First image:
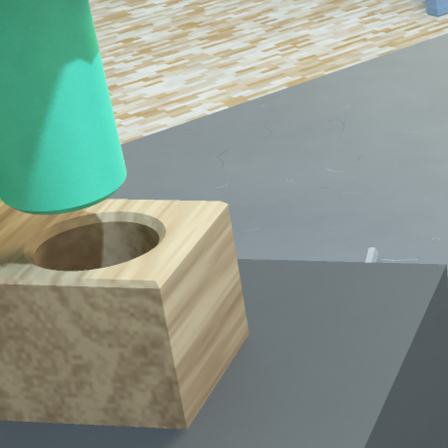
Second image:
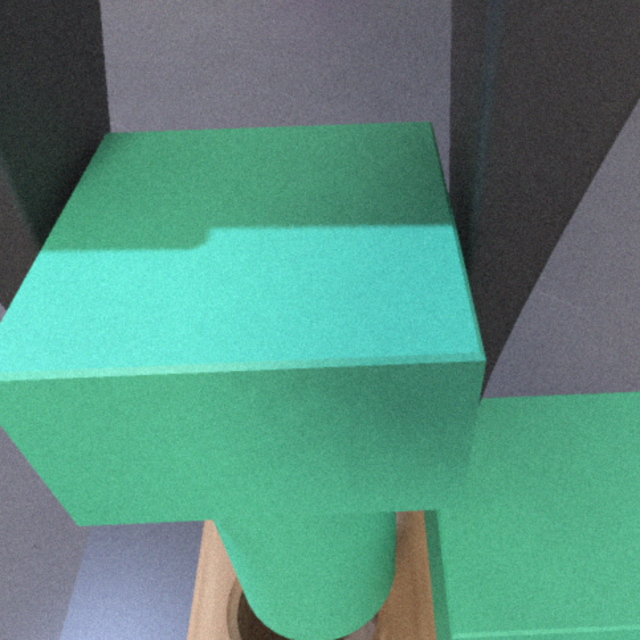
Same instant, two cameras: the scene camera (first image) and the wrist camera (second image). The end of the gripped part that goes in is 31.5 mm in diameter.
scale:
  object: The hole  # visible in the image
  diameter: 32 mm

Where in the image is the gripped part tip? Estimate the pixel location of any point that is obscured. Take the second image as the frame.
[320, 566]
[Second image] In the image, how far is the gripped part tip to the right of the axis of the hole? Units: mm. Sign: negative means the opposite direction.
+4.5
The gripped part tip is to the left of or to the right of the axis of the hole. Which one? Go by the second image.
Right
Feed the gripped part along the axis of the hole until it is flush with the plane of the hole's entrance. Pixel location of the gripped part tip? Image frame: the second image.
[325, 592]
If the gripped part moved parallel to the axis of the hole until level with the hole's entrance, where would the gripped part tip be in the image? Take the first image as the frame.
[77, 243]
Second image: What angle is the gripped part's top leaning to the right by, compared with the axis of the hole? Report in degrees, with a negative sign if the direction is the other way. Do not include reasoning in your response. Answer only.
+1
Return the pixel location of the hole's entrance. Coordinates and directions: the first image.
[95, 240]
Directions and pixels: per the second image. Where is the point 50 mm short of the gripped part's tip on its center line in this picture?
[291, 419]
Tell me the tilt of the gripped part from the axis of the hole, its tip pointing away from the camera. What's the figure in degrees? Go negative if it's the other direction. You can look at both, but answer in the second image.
-3
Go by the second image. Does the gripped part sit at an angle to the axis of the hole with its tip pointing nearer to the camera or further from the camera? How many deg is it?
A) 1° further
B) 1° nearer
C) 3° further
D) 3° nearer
D
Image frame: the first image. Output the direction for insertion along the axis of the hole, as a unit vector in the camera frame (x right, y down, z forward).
[0.05, 0.86, 0.50]
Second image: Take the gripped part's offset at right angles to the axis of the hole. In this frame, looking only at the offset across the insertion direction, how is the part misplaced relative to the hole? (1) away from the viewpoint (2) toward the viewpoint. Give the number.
1
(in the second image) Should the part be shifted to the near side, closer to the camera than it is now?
Yes
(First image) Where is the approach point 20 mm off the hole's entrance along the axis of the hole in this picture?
[79, 167]
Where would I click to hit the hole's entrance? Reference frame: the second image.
[307, 603]
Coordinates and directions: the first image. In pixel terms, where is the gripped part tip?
[65, 190]
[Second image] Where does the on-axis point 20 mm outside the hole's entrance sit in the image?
[297, 568]
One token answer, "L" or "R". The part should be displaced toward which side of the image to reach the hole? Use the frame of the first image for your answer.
R
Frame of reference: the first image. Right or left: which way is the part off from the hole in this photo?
It's off to the left.
